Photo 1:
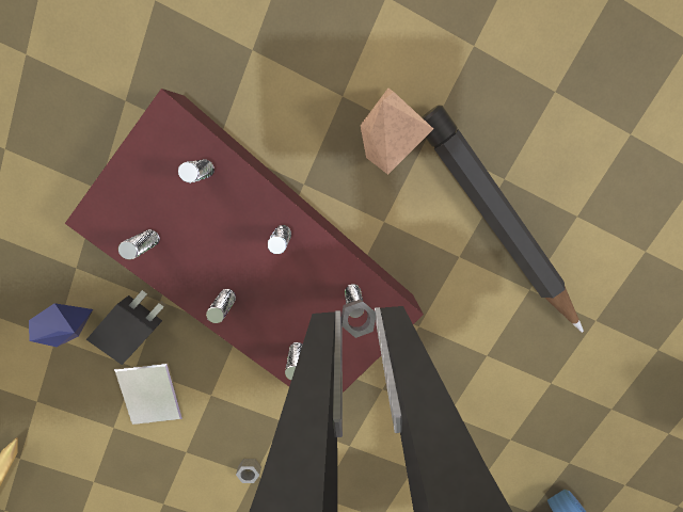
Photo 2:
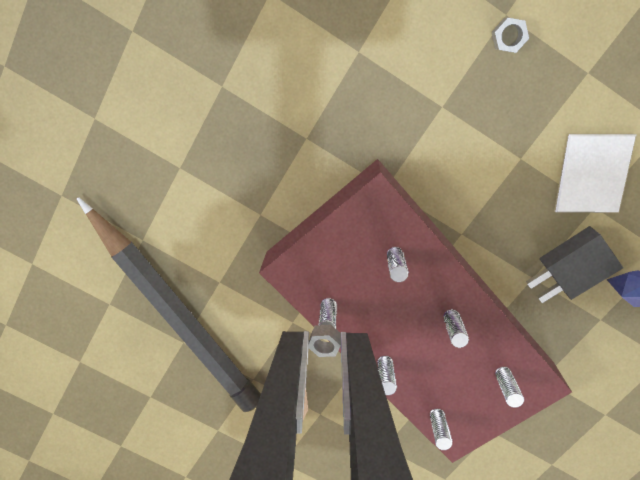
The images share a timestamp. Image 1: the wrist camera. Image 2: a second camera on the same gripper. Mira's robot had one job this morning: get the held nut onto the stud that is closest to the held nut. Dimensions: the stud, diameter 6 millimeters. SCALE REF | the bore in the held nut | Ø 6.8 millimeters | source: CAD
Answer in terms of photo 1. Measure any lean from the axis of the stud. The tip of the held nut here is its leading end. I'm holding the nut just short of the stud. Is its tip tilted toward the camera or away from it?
Away from the camera.
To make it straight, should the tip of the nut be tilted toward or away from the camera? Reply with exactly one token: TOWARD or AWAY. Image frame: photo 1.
TOWARD
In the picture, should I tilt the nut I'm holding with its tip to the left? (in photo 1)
No
